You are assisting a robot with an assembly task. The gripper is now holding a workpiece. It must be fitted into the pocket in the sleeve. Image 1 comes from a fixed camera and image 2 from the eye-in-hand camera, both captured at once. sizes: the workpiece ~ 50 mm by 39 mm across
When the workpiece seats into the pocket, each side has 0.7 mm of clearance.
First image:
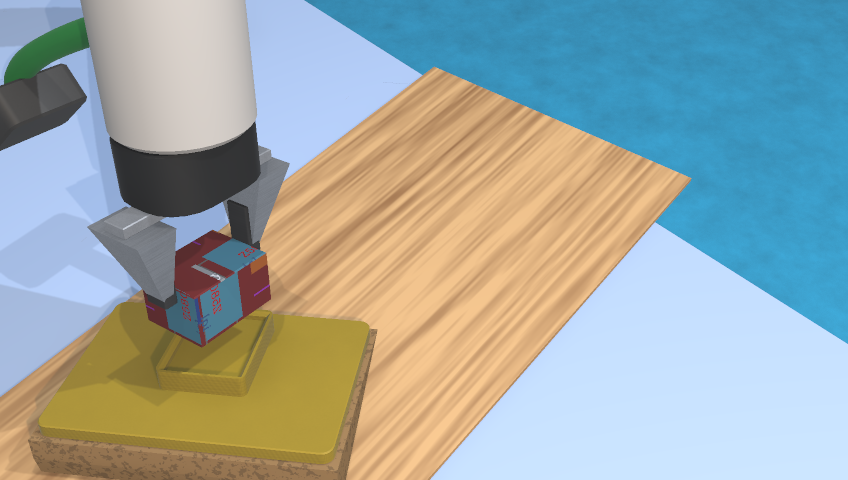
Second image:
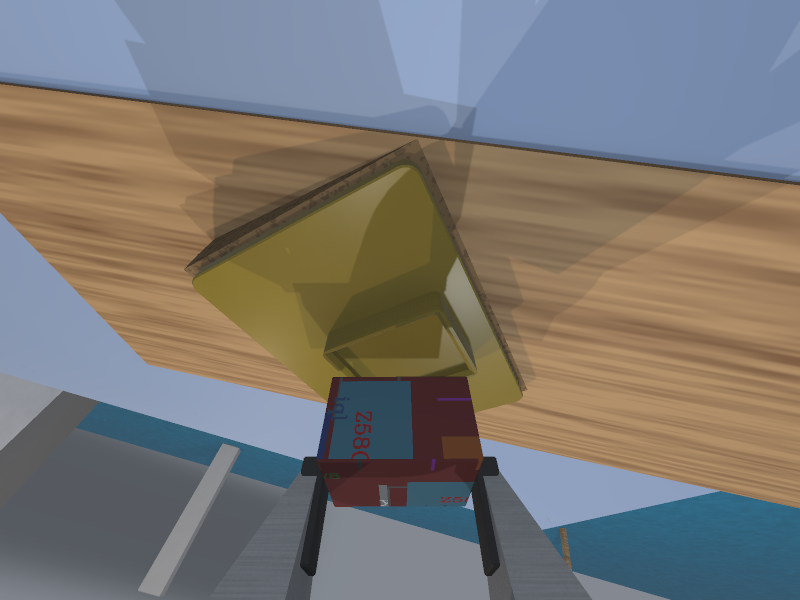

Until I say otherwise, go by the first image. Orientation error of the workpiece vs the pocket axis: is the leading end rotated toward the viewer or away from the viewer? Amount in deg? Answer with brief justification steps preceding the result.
If it were straight, the workpiece would be seen about 54° from end-on
It's seen about 54° from end-on
Its rear end leans 54 - 54 = 0°
Final answer: 0°

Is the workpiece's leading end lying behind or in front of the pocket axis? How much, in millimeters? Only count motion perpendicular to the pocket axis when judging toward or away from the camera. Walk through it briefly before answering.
The first image: leading end at (211, 310), pocket at (216, 339)
The second image: leading end at (399, 404), pocket at (402, 364)
Let g be the gap along the axis, d the offset away from the first image's camera, and s the offset to the right in the first image
s ≈ -0.5 mm
In the first image it looks 15.5 mm out along the axis: 0.79 g + 0.61 d = 15.5
In the second image it looks 16.3 mm out along the axis: 0.78 g - 0.48 d + 0.4 s = 16.3
Solving: g = 20.5 mm, d = -1.1 mm
Final answer: in front, 1.1 mm

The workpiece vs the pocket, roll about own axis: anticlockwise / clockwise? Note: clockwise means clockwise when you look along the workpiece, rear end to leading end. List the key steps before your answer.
Across its leading end, its midline runs from (175, 333) to (243, 288)
Matched to the pocket, that would run from (195, 339) to (225, 284)
So it's rolled about 27° clockwise
Final answer: clockwise

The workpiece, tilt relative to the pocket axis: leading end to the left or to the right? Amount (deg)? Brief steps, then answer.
Leading end at (211, 310)
30 mm back along its center line: (204, 262)
If it were straight, that would be at (203, 262)
The difference has a component of 0.2 px to the right
At about 2.03 px/mm, that's 0.2 / 2.03 = 0.1 mm
Its rear end leans asin(0.1 / 30) = 0° that way
Final answer: 0°
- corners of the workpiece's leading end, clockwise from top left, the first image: (150, 320), (219, 277), (269, 300), (202, 347)
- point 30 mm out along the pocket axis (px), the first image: (209, 294)
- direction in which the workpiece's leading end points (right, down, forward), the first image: [0.00, 0.84, 0.54]
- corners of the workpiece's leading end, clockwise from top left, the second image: (334, 376), (464, 376), (453, 427), (345, 428)
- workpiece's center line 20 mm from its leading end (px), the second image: (399, 454)
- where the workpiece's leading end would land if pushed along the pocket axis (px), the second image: (399, 365)
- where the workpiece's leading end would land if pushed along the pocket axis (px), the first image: (215, 341)
